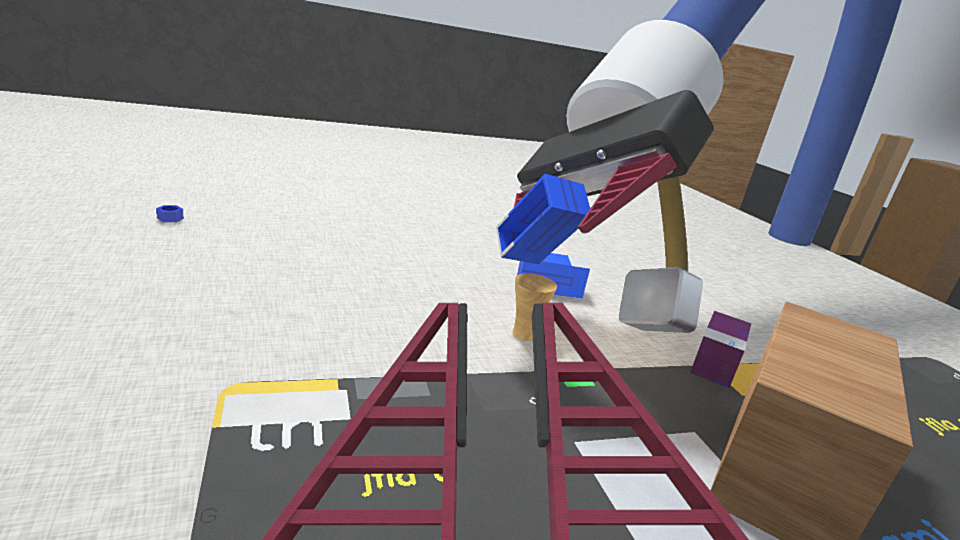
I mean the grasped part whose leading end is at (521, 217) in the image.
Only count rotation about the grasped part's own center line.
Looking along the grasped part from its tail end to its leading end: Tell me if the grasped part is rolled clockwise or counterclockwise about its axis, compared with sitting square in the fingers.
clockwise

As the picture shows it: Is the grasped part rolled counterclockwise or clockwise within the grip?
counterclockwise

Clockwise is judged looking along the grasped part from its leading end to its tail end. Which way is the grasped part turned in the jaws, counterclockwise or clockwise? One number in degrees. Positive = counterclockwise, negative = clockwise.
25

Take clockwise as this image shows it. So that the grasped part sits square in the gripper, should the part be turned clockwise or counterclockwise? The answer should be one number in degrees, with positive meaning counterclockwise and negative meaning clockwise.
-25
